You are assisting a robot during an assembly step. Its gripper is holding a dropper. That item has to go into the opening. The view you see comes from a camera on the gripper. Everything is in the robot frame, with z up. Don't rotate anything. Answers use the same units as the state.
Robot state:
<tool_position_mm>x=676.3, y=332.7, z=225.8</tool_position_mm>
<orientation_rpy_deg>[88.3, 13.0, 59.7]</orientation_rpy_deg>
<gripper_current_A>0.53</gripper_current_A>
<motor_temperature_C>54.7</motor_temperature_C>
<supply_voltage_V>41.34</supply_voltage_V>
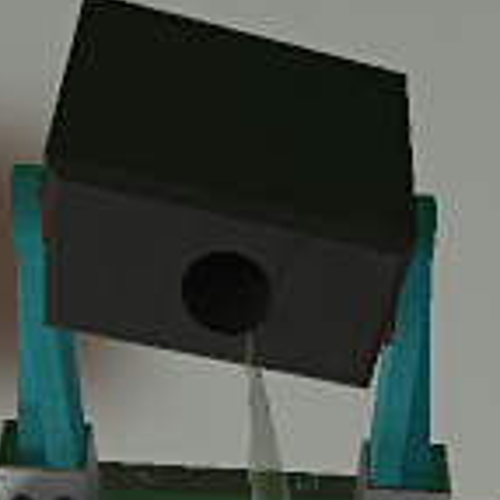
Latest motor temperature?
54.7 C
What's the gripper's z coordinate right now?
225.8
